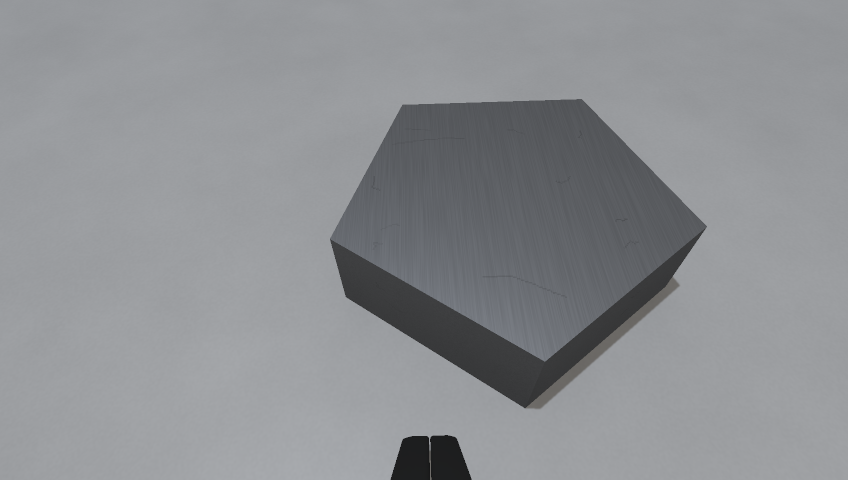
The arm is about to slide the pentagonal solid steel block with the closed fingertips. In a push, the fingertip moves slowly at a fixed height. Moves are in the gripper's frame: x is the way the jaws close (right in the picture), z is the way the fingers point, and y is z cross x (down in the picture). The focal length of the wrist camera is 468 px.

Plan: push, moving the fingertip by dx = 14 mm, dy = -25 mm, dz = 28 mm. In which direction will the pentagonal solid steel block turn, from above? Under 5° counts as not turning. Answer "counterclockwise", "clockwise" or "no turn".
no turn

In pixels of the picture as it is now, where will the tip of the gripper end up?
[485, 280]

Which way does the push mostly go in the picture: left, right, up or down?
up

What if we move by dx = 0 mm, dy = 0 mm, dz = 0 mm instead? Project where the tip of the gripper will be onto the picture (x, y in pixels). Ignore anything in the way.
[429, 450]

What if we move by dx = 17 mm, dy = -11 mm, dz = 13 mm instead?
[506, 361]
